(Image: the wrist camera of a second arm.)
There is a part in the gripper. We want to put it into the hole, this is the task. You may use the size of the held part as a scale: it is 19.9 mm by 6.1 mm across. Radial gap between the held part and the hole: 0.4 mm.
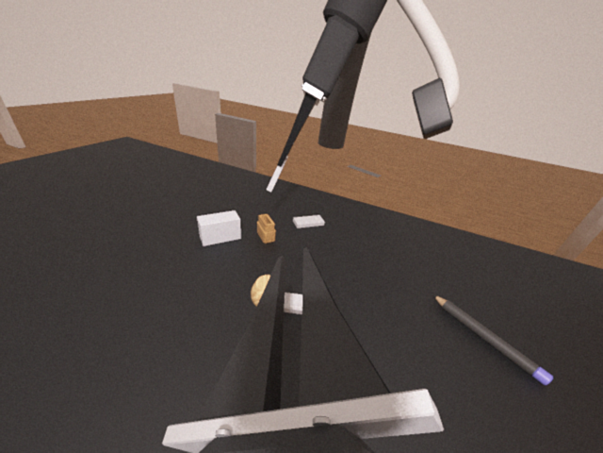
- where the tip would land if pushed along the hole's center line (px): (268, 219)
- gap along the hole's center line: 44 mm
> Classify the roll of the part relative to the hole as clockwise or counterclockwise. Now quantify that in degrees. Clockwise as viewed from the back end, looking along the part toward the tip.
Can't tell exactly from this view: somewhere between 44° clockwise and 16° clockwise. A closer look or another angle would help.
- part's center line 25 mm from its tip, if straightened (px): (270, 169)
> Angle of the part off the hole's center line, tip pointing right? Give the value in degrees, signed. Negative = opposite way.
-22
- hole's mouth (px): (266, 219)
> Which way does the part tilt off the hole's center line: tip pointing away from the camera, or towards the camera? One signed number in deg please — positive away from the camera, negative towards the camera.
-9
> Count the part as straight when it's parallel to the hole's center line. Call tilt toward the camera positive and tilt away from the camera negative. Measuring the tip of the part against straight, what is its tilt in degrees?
+9°
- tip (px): (270, 188)
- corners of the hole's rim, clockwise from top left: (261, 216), (266, 215), (271, 223), (266, 224)
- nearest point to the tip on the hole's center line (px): (267, 188)
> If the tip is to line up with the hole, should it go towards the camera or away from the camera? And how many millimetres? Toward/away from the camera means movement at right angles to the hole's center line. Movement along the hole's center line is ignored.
Unclear from this view: somewhere between 3 mm towards and 7 mm away. I'd look again from closer, or from another side.
